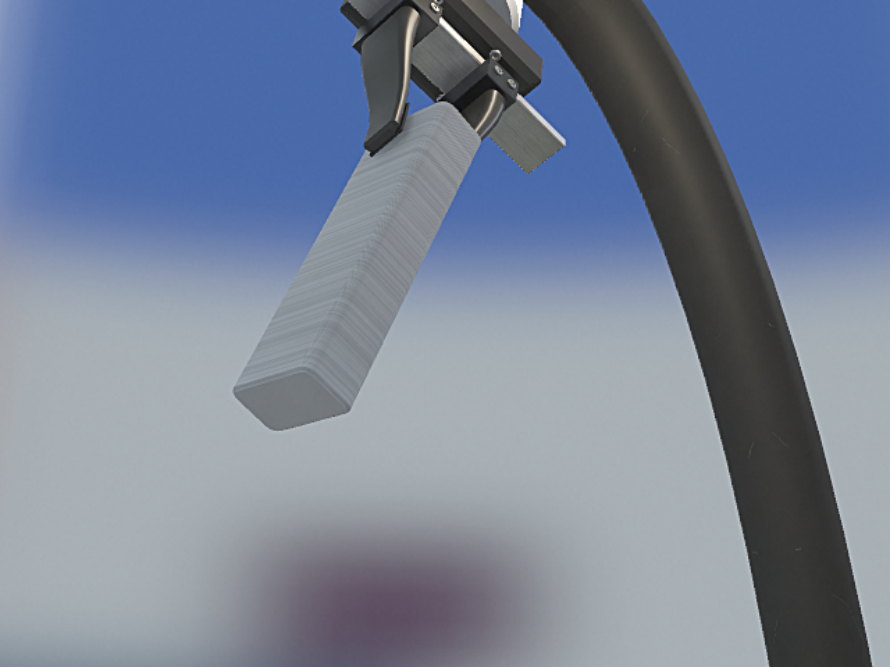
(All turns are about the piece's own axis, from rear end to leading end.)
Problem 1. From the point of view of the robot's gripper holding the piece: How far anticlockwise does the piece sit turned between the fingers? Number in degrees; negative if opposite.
7
